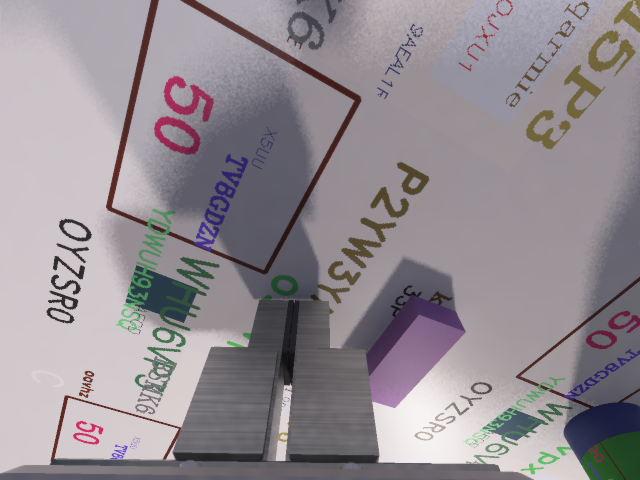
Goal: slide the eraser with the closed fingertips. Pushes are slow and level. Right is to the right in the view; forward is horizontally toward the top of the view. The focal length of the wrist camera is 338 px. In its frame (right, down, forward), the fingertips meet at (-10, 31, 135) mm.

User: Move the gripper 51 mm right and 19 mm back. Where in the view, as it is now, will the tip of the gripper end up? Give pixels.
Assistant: (416, 351)

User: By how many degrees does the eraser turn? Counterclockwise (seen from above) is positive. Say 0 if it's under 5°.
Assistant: -45

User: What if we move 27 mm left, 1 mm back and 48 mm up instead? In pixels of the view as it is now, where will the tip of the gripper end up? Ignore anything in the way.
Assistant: (186, 439)
